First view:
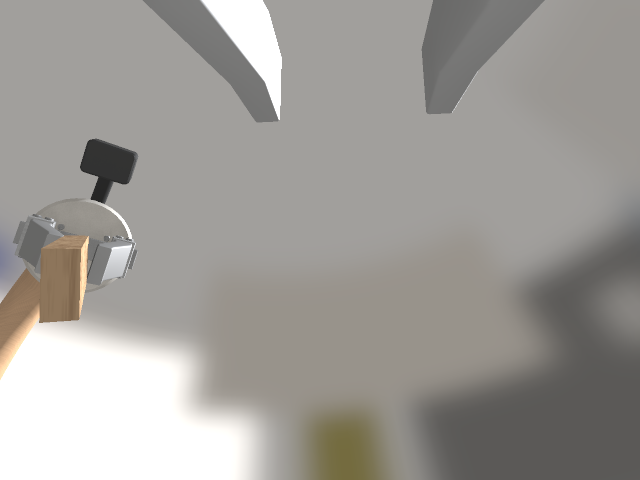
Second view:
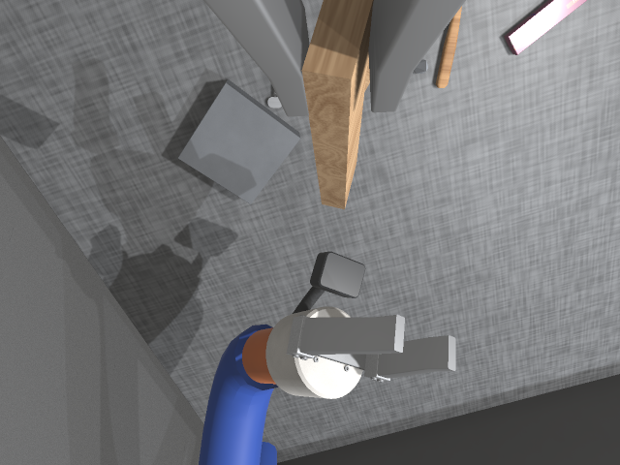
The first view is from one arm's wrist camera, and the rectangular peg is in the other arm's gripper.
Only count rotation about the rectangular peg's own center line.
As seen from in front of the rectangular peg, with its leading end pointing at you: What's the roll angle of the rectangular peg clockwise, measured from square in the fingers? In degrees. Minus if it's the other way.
-15

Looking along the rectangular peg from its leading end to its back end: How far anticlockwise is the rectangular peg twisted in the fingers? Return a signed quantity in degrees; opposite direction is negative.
15
